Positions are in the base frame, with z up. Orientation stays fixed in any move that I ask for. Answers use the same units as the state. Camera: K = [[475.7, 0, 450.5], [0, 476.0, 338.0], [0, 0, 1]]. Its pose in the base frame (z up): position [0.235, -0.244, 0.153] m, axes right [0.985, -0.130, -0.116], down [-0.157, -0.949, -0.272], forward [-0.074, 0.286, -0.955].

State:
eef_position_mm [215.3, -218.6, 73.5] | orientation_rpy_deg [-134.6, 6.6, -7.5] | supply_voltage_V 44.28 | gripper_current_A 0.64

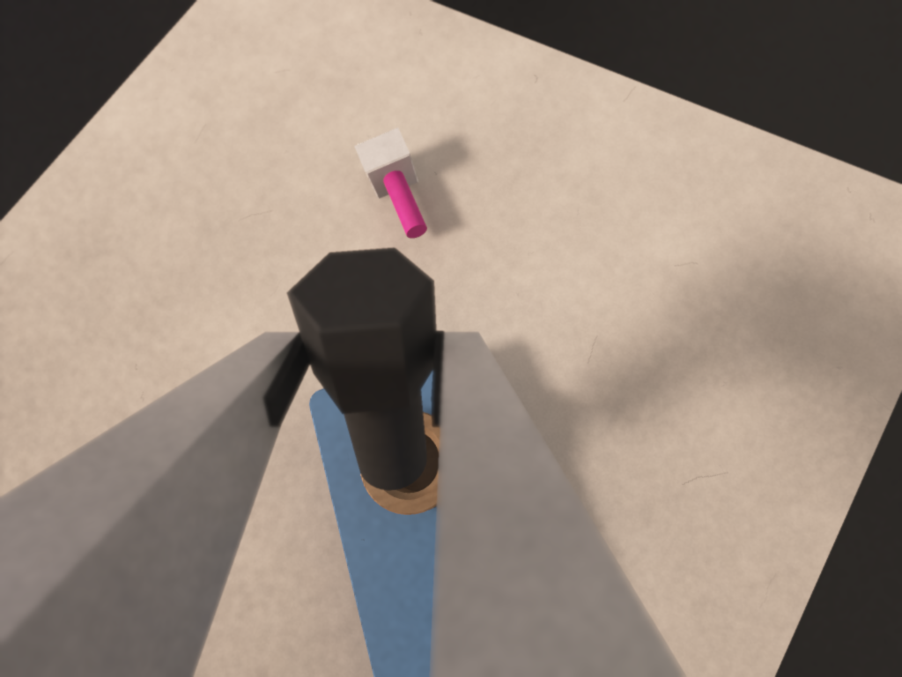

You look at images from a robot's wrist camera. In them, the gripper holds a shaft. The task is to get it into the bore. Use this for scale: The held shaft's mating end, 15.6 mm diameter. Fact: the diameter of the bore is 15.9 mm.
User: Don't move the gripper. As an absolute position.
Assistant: [215.3, -218.6, 73.5]
